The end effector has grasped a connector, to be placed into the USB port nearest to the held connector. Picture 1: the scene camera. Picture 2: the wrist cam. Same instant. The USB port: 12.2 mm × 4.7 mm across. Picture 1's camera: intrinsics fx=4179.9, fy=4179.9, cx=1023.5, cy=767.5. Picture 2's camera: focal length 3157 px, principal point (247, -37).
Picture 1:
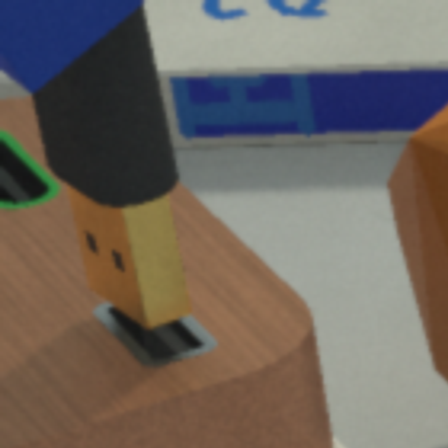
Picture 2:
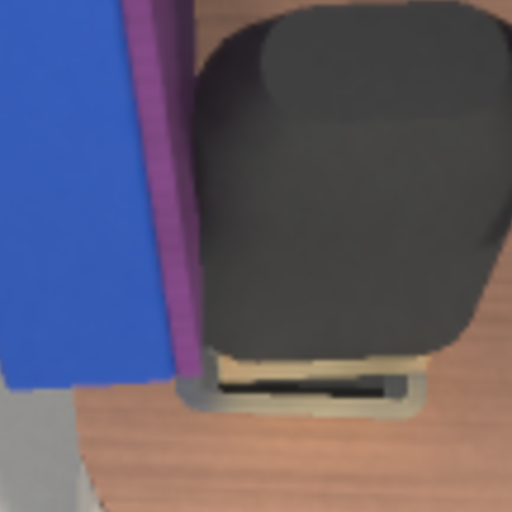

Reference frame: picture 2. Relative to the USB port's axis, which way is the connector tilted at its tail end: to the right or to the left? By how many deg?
right, 3 degrees

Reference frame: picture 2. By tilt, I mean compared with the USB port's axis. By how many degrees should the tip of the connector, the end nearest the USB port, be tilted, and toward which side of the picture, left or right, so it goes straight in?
3° to the right

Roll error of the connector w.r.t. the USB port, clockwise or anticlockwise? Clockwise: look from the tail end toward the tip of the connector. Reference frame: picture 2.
anticlockwise

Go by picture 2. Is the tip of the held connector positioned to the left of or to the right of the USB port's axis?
right

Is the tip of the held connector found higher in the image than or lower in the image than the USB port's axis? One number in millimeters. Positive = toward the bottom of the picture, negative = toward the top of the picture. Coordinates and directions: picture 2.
-0.5
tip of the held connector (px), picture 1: (140, 302)
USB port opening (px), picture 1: (154, 327)
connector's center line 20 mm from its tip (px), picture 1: (95, 91)
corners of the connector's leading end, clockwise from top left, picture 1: (88, 289), (133, 274), (194, 315), (148, 331)
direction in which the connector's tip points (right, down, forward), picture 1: [0.08, 0.85, 0.53]
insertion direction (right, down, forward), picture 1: [0.05, 0.83, 0.56]
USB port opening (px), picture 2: (302, 355)
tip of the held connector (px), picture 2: (320, 339)
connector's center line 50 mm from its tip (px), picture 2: (380, 82)
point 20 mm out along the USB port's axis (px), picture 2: (301, 274)
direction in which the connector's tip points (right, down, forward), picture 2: [-0.03, 0.33, 0.94]
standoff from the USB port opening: 2.3 mm
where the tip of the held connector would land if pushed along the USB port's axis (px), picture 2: (320, 347)
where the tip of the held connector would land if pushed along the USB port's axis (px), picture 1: (145, 325)
